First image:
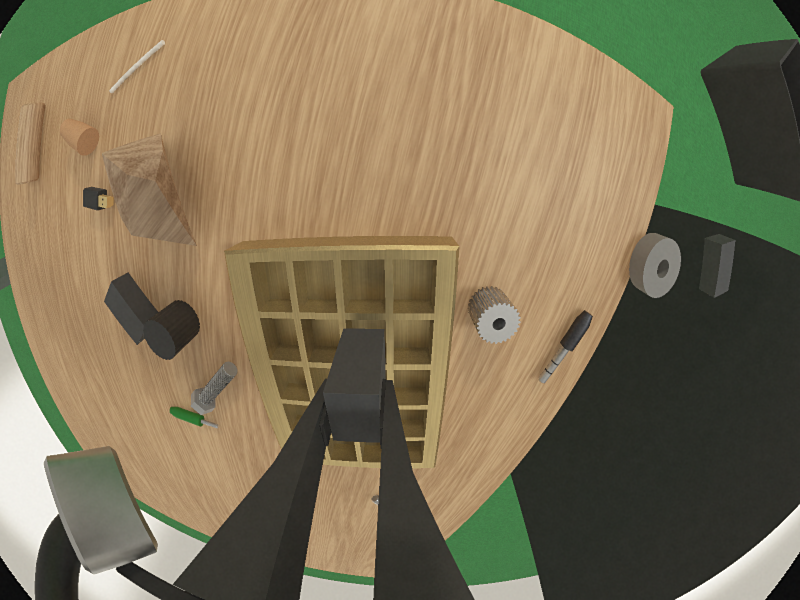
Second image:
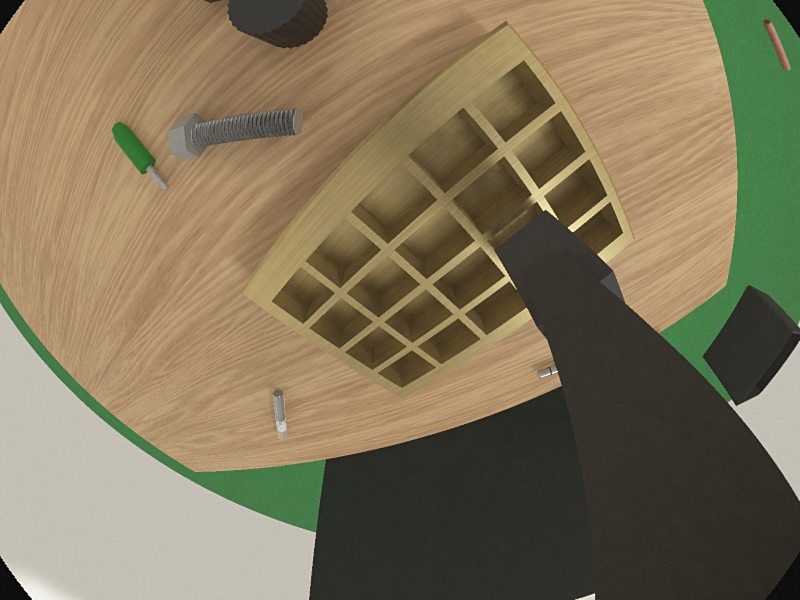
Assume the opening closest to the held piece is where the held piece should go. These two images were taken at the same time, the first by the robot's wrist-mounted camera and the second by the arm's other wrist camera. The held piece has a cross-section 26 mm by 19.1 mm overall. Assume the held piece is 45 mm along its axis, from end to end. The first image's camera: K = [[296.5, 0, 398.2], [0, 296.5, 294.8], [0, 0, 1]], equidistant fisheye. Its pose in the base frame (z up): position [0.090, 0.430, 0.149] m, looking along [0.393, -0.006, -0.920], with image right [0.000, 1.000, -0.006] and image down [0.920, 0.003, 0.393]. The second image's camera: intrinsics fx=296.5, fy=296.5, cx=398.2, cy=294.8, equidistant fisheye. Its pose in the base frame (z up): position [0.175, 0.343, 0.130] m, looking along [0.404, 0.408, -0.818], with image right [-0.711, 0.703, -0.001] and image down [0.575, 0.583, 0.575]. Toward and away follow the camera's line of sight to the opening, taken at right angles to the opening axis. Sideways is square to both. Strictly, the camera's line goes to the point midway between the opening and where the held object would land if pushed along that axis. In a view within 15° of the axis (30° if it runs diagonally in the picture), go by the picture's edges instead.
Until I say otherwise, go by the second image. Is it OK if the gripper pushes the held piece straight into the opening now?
Yes. It's lined up and straight, so guide it straight in.
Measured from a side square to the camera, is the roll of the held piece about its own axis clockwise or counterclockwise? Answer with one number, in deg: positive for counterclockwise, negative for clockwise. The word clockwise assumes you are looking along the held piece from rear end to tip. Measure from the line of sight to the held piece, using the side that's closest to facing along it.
-4
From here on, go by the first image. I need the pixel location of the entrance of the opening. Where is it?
[366, 343]
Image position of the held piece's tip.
[365, 351]
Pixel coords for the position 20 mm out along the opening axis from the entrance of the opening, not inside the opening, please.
[362, 366]
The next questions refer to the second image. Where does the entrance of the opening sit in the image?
[524, 237]
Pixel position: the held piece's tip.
[531, 246]
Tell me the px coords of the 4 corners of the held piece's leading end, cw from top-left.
[493, 250], [545, 209], [566, 243], [518, 280]
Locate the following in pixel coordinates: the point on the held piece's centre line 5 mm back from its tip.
[536, 252]
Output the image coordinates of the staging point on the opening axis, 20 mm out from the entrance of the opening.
[543, 260]
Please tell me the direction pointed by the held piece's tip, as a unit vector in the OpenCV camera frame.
[0.00, -0.58, 0.82]
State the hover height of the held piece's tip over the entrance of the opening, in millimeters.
8.1 mm
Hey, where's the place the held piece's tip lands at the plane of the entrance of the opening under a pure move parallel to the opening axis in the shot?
[524, 237]
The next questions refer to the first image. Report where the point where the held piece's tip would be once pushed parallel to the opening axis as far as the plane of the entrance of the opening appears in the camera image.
[366, 342]
